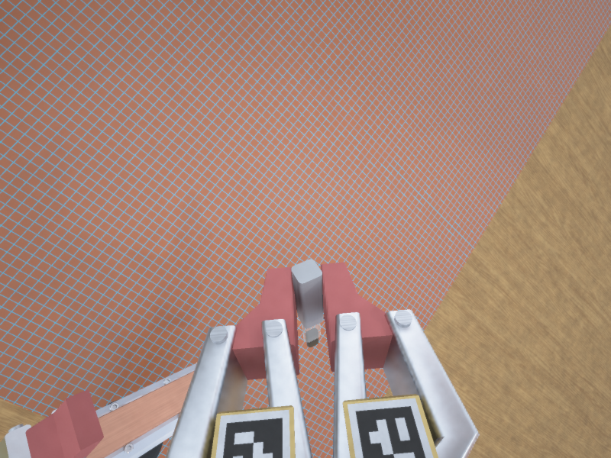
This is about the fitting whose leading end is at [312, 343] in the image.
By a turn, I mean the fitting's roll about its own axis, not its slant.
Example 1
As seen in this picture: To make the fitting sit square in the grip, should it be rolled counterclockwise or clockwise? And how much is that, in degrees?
23° clockwise
